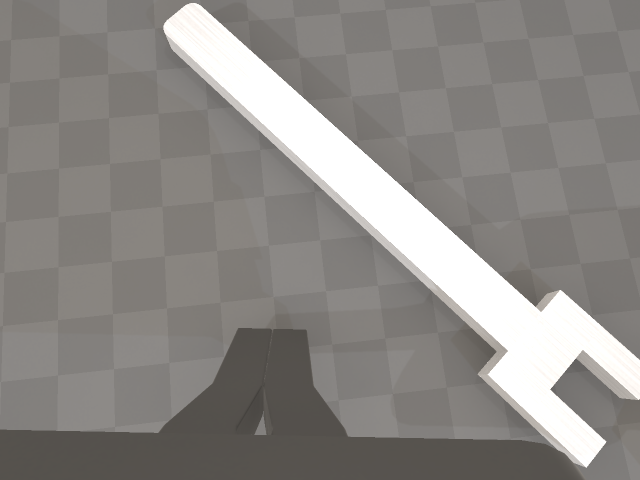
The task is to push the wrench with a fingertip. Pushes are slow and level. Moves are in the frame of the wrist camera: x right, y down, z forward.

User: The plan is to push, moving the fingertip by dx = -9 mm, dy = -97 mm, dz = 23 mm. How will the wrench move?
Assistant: It slides, and turns clockwise by about 15° (seen from above).
